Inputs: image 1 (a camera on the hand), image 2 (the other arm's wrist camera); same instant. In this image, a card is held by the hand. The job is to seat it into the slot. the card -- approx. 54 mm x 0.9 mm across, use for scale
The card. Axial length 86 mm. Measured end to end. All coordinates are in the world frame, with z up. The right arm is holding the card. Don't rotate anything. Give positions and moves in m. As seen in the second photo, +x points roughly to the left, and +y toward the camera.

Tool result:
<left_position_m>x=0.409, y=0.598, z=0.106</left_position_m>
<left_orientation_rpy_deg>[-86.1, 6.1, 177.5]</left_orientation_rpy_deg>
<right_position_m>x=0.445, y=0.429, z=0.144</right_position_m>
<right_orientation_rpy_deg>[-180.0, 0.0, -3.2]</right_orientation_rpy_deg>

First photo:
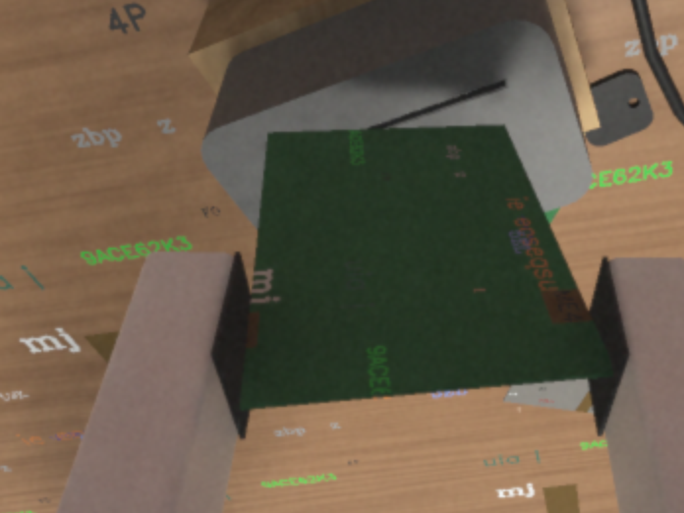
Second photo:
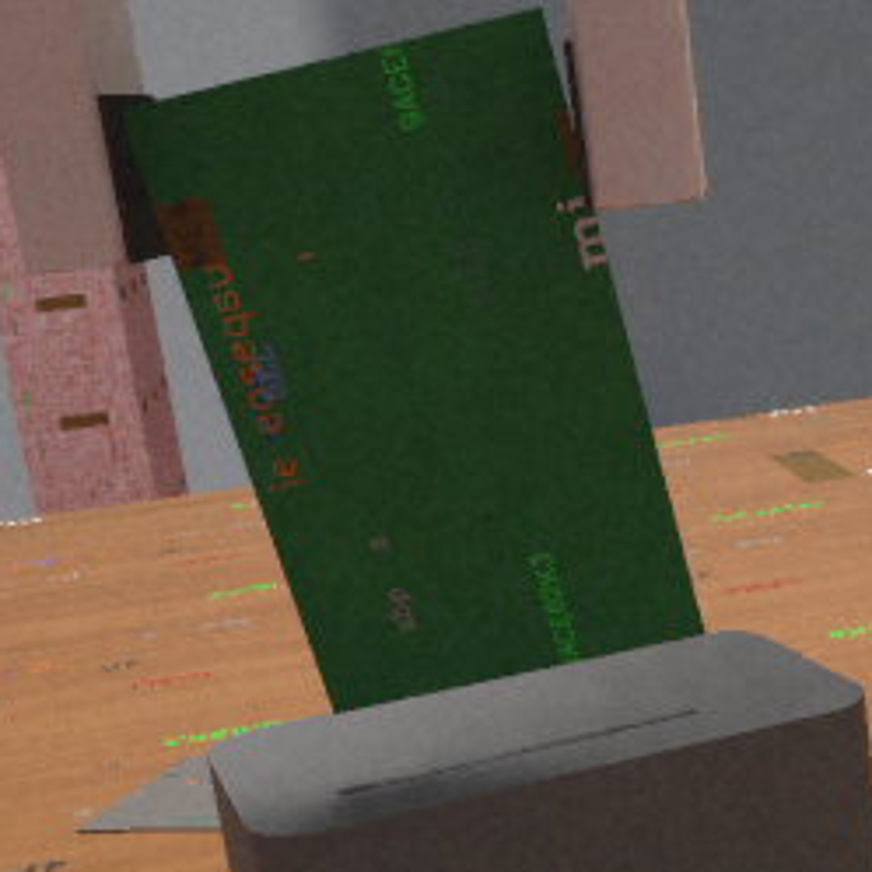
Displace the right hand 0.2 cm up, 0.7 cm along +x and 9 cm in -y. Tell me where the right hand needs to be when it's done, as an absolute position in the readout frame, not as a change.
x=0.452, y=0.339, z=0.146
